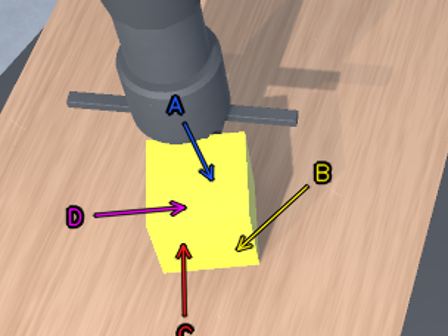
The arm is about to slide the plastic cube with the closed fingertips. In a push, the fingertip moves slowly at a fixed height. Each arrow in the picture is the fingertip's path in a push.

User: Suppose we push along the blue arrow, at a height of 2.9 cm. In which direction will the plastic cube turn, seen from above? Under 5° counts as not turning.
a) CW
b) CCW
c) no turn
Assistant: a

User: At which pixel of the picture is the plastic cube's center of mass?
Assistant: (203, 203)

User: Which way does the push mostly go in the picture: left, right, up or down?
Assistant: down

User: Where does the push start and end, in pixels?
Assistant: From (184, 123) to (211, 179)
